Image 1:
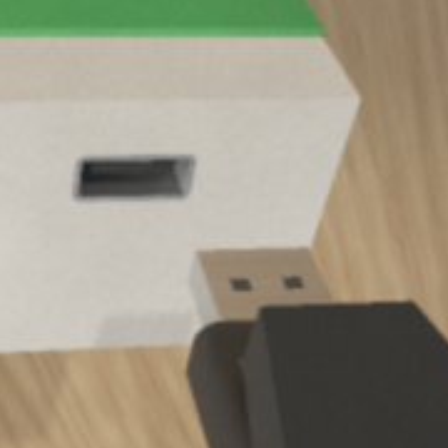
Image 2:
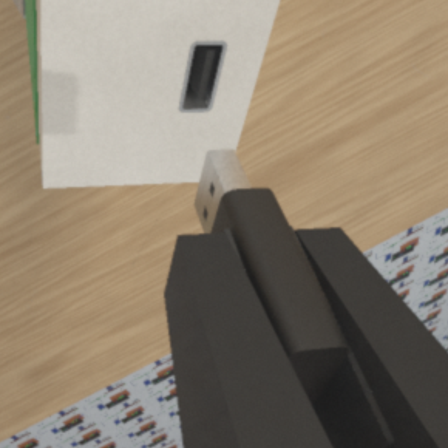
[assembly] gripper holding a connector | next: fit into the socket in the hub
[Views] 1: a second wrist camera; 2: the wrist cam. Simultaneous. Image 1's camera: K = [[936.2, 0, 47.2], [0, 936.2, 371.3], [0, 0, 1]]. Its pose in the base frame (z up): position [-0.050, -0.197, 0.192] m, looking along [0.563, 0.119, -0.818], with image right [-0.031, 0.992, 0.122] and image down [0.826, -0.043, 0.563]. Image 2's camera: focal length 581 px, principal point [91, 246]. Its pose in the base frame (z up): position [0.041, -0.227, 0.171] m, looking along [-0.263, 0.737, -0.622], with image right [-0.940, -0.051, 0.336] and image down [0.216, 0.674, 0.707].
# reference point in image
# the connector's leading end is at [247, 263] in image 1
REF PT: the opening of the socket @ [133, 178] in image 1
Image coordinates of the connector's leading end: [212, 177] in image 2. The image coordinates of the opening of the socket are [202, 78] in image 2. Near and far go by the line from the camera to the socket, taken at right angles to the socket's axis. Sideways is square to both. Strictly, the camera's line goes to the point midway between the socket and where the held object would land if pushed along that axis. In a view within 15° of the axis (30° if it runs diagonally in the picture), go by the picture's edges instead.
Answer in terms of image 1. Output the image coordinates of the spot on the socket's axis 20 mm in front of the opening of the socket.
[169, 299]
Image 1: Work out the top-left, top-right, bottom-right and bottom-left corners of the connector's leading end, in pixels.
[194, 248], [308, 245], [297, 278], [186, 282]
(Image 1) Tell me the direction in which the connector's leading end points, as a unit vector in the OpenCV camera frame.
[-0.11, -0.72, 0.68]
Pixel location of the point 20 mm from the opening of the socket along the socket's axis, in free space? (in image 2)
[234, 152]
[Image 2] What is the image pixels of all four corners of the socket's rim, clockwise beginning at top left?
[194, 44], [223, 44], [208, 108], [181, 109]
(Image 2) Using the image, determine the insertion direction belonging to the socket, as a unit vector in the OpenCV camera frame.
[-0.12, -0.74, 0.67]
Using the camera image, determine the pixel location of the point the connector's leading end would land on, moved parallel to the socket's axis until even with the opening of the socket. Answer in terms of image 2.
[191, 123]
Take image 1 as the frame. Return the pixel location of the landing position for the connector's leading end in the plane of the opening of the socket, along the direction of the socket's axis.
[213, 177]
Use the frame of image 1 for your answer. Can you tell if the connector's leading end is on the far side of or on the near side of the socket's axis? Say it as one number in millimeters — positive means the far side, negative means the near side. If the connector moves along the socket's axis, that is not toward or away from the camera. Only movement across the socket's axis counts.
4
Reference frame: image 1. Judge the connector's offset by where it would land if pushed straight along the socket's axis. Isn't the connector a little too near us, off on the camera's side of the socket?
No
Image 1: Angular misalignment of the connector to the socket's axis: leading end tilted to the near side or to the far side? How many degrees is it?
1° to the far side
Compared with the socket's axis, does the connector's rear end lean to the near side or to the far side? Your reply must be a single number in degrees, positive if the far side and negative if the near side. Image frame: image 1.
-1
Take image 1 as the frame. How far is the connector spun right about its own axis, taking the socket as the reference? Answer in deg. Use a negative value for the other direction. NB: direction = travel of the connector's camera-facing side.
0
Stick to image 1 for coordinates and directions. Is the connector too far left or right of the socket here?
right
